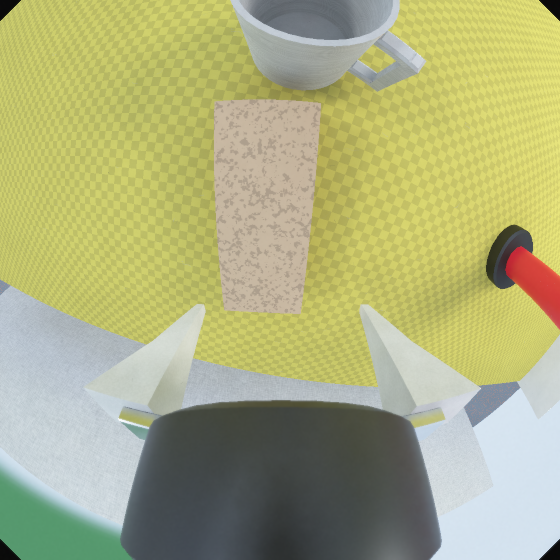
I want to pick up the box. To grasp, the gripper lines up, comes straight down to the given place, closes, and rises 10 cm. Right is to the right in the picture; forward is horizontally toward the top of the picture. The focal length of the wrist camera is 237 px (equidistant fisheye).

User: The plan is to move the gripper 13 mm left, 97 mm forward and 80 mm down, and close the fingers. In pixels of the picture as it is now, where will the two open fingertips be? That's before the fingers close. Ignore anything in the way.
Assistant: [206, 126] and [323, 122]

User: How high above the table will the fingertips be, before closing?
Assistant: 30 mm

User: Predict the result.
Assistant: It's held firmly, and lifts cleanly.

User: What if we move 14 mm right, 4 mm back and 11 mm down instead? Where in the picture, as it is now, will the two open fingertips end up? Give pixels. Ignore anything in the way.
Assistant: [234, 301] and [376, 300]

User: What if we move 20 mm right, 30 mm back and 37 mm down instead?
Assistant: [252, 309] and [364, 308]

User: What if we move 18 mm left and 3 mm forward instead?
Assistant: [173, 301] and [328, 303]

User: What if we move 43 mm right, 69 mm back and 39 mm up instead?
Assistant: [283, 432] and [407, 419]

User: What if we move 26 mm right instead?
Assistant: [253, 308] and [402, 306]

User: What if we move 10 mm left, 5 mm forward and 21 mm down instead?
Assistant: [196, 278] and [335, 278]

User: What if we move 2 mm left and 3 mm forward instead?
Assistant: [199, 303] and [356, 303]

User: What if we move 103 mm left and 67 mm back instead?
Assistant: [112, 363] and [198, 376]
